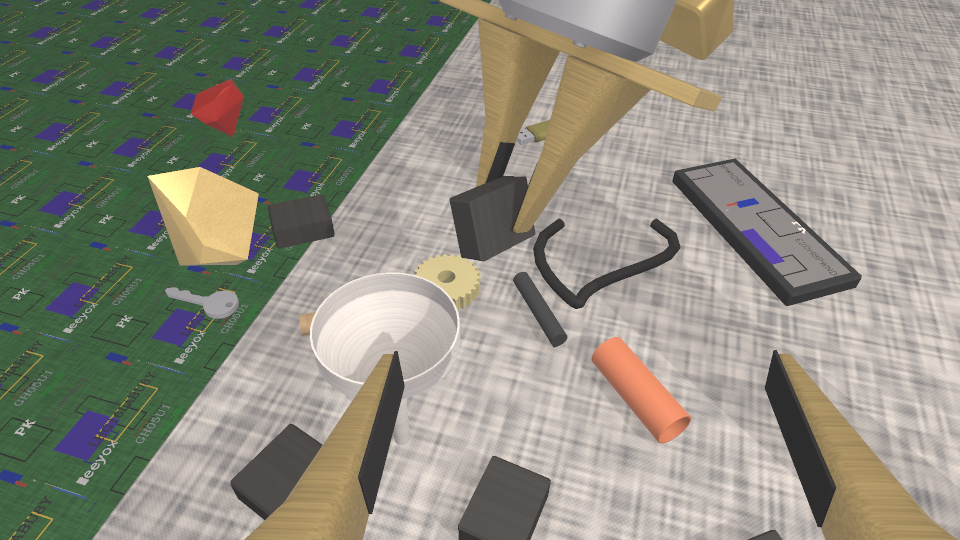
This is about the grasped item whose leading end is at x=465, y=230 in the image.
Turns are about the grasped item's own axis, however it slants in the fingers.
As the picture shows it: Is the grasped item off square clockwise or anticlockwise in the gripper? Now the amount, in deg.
24° anticlockwise
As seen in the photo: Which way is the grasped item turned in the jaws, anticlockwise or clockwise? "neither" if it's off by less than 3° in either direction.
Anticlockwise
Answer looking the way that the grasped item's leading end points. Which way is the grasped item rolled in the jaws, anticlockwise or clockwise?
Clockwise
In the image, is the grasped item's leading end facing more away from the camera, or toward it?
Toward
